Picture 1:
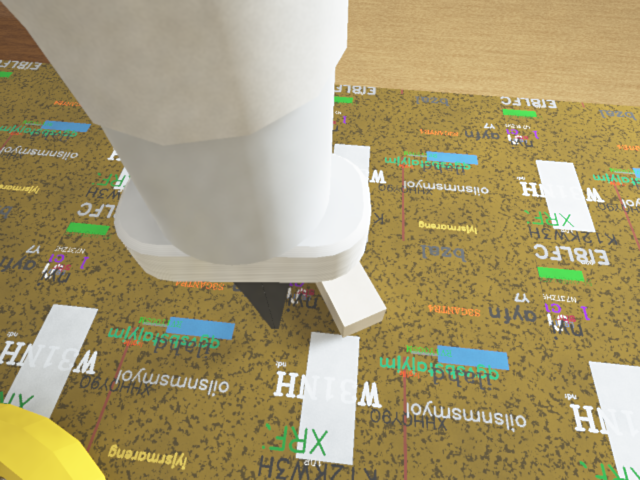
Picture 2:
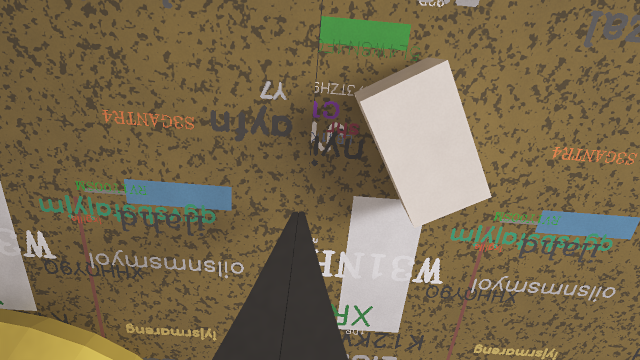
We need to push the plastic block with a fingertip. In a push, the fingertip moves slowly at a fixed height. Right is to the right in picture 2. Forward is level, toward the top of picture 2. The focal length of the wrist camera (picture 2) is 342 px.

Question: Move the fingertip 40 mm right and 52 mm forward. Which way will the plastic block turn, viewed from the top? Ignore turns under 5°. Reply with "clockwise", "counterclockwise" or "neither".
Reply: clockwise

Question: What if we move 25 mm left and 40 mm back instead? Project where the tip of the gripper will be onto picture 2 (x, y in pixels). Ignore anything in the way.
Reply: [250, 287]

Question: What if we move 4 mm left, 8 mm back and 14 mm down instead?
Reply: [293, 215]
